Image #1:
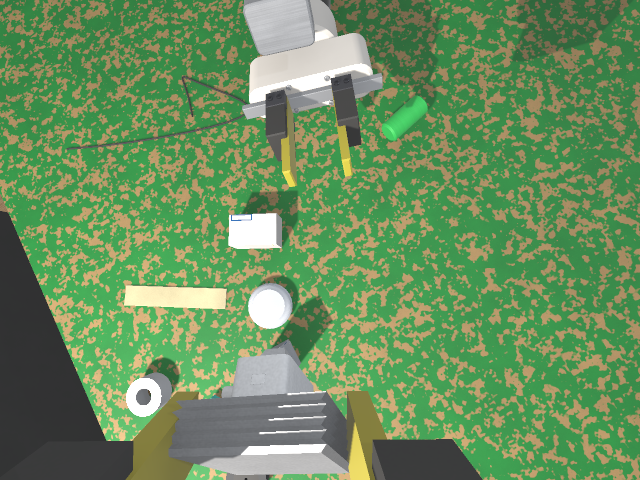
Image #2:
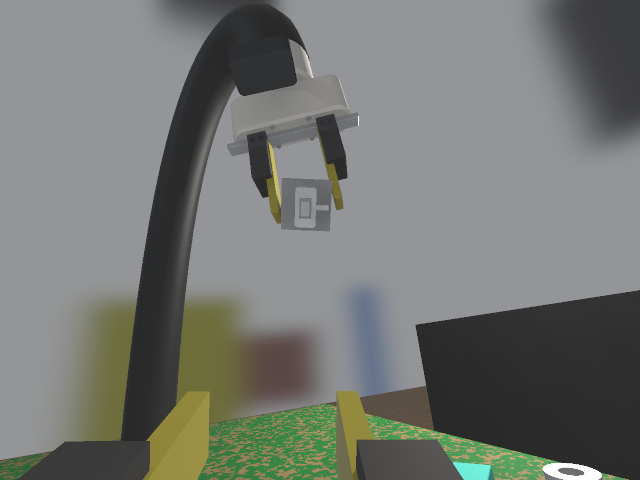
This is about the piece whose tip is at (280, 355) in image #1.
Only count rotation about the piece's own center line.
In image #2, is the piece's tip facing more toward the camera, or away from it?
Toward

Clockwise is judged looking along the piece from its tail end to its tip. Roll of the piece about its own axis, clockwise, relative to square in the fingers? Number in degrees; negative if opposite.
-15
